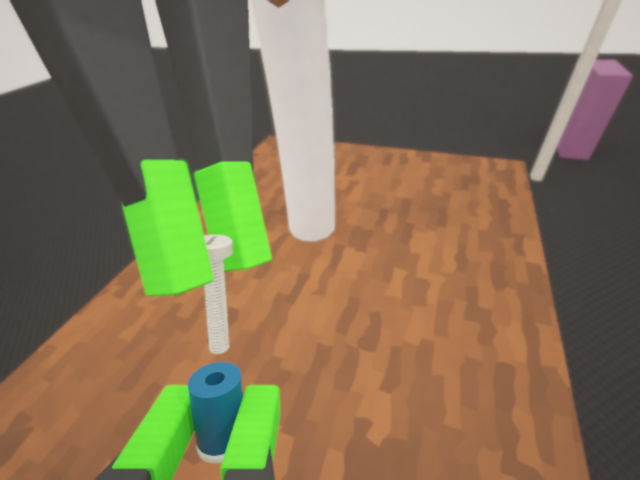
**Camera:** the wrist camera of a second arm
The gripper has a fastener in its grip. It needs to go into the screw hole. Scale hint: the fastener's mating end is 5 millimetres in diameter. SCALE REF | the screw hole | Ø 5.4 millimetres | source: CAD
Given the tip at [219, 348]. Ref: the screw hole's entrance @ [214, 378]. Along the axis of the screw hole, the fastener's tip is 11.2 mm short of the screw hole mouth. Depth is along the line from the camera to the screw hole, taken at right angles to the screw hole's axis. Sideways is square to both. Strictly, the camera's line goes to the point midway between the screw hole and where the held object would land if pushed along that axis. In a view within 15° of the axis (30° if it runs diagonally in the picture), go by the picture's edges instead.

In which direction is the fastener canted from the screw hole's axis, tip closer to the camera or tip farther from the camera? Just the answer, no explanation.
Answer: farther
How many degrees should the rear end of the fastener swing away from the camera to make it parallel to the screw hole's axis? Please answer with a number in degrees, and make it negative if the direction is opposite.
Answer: 1.6
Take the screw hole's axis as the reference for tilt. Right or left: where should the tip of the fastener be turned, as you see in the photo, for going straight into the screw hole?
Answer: right
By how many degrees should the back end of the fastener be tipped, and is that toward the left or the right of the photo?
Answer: 1.6°, toward the left.
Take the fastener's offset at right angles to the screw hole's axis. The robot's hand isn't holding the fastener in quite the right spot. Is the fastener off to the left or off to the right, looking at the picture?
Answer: It's off to the right.
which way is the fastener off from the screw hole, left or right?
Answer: right
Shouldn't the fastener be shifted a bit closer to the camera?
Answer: No
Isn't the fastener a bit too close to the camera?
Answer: Yes
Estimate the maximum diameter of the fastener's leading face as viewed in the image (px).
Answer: 19
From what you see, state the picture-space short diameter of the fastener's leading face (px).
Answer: 11
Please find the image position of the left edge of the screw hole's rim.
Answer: [204, 381]
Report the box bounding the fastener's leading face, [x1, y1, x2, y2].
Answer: [209, 342, 228, 354]
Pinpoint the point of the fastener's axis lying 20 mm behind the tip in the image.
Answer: [214, 279]
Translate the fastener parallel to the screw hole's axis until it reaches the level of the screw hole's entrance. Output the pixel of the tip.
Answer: [223, 382]
